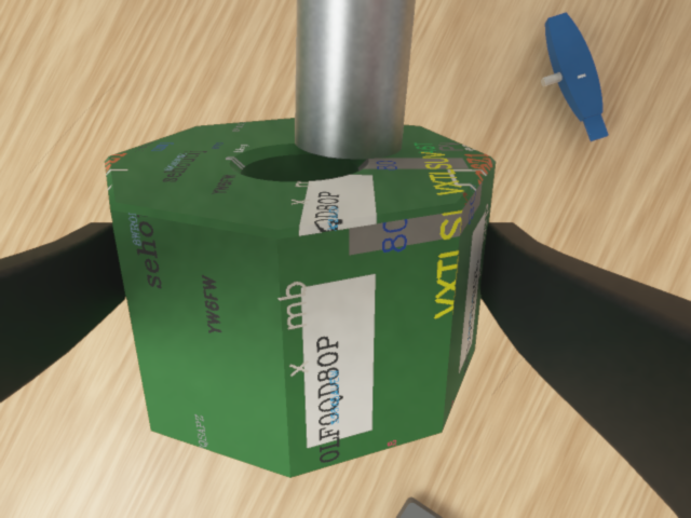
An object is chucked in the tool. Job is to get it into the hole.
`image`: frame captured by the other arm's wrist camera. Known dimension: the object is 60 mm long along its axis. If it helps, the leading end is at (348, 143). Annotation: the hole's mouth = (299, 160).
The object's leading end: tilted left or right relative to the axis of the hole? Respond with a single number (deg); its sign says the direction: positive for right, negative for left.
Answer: -3
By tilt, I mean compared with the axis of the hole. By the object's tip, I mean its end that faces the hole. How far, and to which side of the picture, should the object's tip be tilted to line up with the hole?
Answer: 3° to the right
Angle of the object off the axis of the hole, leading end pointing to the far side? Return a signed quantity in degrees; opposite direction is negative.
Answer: 1
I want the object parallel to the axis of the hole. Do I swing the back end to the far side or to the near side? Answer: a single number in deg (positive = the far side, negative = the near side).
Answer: 1
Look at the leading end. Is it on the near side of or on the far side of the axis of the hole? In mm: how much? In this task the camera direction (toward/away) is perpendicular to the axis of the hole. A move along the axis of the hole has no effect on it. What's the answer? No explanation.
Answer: far side, 10.1 mm
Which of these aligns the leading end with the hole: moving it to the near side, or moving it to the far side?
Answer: near side
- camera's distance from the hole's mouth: 12.0 cm
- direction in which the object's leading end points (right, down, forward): [-0.05, 0.90, 0.44]
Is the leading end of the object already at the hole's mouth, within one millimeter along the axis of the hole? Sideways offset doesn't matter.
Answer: yes
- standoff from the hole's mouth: 0.8 mm
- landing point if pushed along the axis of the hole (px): (348, 147)
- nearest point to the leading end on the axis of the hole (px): (299, 156)
